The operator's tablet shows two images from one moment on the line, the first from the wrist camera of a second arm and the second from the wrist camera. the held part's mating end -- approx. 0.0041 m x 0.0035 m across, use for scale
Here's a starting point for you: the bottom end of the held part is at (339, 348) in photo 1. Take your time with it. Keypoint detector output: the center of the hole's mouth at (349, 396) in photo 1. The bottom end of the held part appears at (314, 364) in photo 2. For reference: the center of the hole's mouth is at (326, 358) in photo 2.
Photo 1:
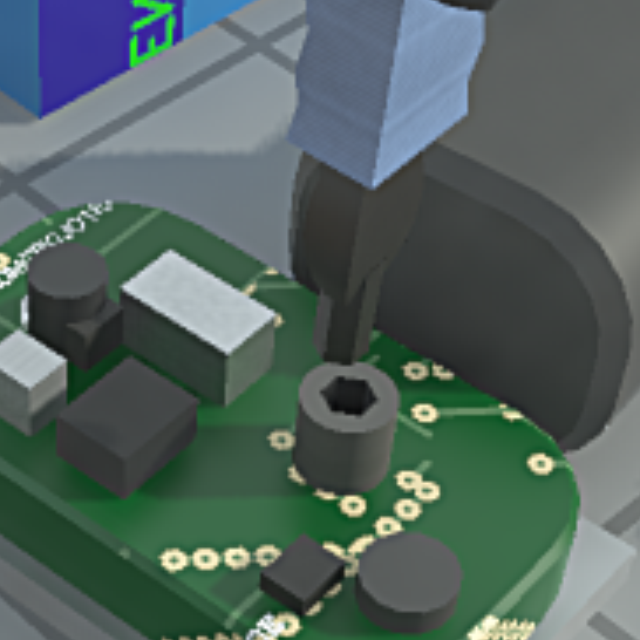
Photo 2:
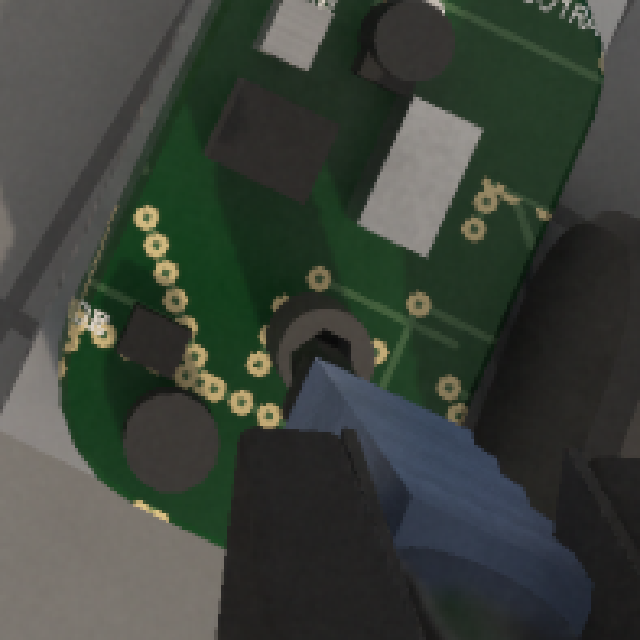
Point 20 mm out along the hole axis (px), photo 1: (377, 188)
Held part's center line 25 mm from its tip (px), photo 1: (388, 63)
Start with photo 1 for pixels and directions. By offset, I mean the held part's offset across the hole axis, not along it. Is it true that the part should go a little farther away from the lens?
Yes
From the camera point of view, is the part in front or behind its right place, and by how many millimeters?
In front, 2 mm
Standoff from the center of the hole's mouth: 7 mm
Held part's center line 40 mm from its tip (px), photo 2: (452, 565)
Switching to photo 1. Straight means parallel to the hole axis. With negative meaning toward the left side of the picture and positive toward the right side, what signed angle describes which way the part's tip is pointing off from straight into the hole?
-2°
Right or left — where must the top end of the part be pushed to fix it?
It must be pushed to the left.
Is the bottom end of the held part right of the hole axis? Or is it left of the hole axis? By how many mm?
Left, 1 mm
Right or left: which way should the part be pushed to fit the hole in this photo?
It should be pushed to the right.
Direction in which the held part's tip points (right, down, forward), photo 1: [-0.05, 0.66, 0.75]
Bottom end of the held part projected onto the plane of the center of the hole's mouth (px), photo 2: (300, 345)
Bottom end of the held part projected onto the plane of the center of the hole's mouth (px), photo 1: (331, 412)
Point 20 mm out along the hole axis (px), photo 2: (379, 424)
